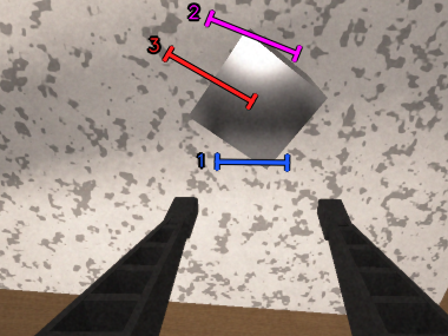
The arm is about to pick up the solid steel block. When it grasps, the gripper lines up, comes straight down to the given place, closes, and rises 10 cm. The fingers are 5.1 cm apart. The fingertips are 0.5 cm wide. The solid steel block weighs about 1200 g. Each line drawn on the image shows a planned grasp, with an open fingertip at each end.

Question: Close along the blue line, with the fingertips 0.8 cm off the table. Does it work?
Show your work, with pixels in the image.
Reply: Open fingertips: (217, 161) and (287, 162)
Way in: clear.
Between the pads: nothing. They close 2.1 cm to the side of it.
Answer: No
